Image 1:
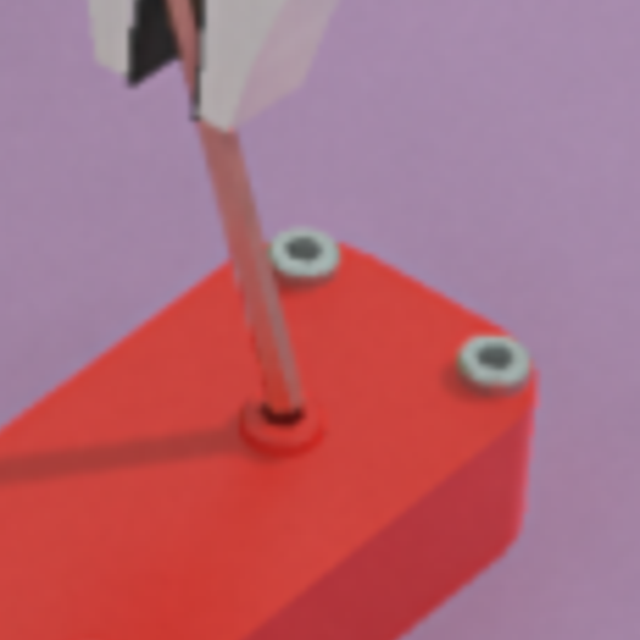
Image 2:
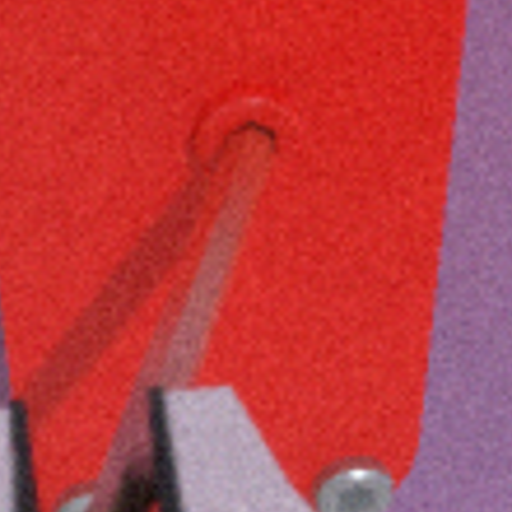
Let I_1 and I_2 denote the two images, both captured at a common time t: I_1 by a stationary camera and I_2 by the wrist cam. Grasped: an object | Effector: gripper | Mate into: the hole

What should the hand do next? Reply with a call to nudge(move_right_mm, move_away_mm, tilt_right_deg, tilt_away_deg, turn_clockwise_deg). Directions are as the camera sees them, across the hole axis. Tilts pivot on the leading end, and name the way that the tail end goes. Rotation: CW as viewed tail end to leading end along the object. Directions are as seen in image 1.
nudge(-0.3, -0.4, 16, -12, 1)
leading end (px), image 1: (286, 405)
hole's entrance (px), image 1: (282, 412)
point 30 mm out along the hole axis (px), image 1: (301, 153)
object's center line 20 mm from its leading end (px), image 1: (237, 210)
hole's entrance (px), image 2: (250, 146)
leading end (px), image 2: (251, 146)
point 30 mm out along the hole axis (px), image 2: (329, 461)
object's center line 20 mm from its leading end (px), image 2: (182, 337)
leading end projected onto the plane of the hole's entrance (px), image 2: (250, 141)
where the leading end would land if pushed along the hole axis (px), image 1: (286, 410)
